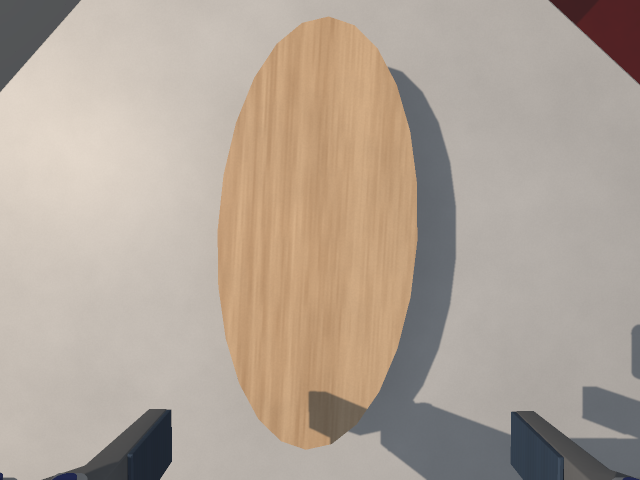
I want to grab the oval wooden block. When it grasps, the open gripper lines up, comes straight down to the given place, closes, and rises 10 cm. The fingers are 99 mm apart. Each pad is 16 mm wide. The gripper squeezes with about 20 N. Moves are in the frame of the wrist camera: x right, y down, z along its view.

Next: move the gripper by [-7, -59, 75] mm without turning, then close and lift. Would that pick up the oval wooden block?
Yes.

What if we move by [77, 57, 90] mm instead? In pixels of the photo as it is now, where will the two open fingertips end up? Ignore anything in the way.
[386, 463] and [581, 465]

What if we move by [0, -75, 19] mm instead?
[192, 188] and [484, 188]

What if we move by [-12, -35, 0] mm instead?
[132, 316] and [470, 317]

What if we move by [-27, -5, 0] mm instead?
[81, 418] and [419, 420]

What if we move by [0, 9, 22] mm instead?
[194, 430] and [481, 432]

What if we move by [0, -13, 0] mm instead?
[172, 391] and [510, 393]

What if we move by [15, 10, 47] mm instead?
[250, 405] and [494, 407]
